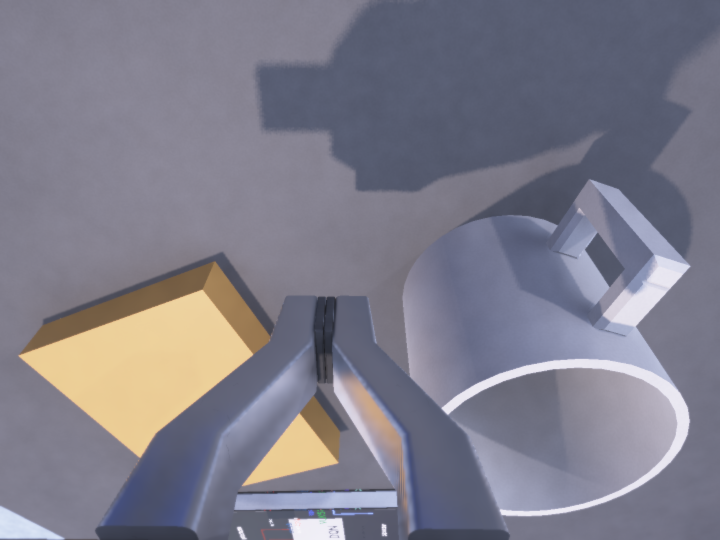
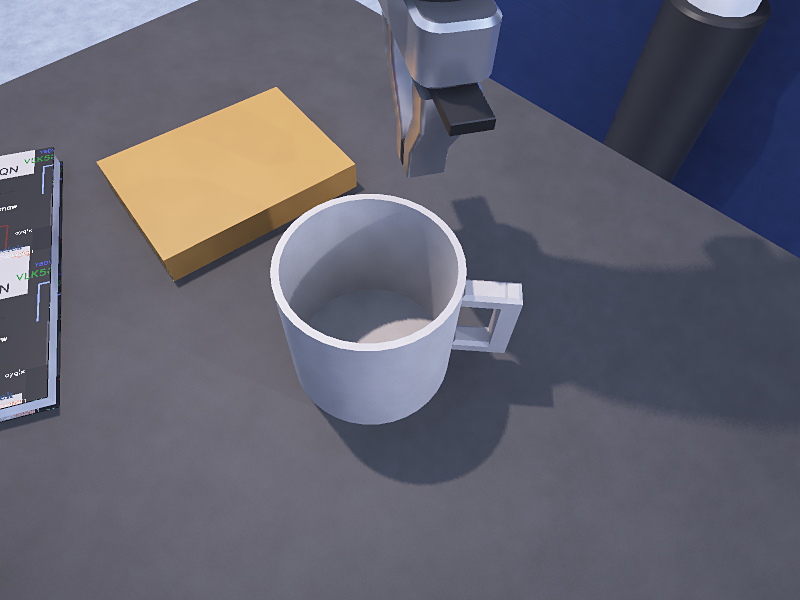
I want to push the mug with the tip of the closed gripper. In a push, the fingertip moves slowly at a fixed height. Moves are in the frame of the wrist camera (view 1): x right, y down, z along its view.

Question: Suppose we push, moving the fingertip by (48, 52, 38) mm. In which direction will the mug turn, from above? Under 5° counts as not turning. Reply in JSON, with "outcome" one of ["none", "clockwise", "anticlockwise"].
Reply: {"outcome": "anticlockwise"}

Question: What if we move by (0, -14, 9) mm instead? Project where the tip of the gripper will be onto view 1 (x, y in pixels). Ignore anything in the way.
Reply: (329, 275)

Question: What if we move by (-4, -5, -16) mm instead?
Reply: (307, 310)

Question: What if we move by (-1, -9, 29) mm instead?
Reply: (330, 288)

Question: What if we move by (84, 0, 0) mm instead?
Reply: (610, 323)
